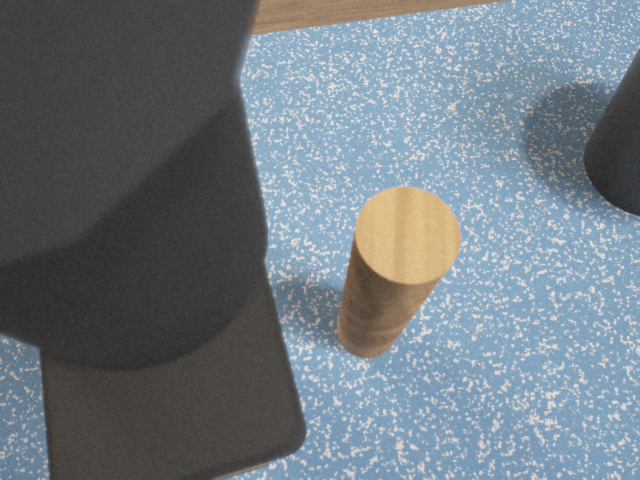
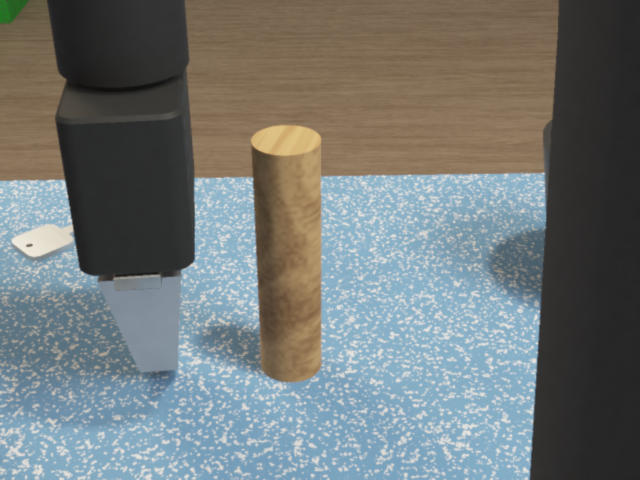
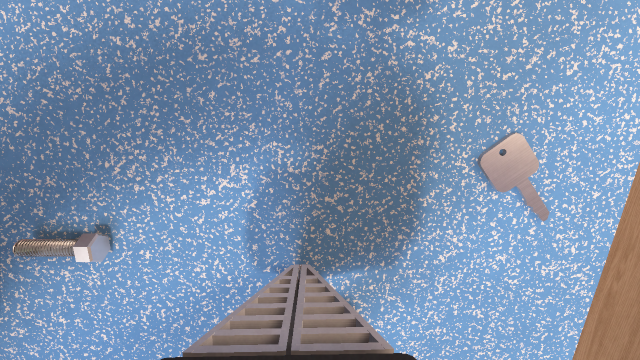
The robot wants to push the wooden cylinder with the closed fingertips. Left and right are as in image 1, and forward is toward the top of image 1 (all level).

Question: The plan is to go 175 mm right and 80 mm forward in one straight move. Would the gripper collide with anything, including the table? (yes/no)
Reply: yes
